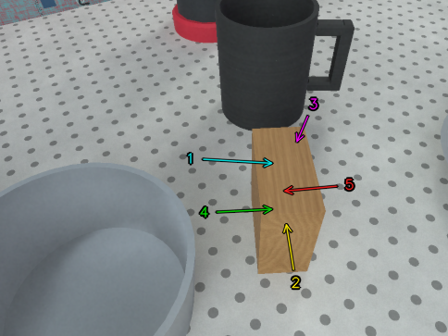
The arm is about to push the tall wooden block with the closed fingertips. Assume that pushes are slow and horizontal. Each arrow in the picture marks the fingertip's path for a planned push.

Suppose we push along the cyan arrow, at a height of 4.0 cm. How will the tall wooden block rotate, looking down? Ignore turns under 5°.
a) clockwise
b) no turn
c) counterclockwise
a

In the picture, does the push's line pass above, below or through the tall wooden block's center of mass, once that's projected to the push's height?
Above it

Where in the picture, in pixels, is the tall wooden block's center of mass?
(280, 202)

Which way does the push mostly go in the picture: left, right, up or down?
right

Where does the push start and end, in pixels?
From (203, 159) to (271, 163)
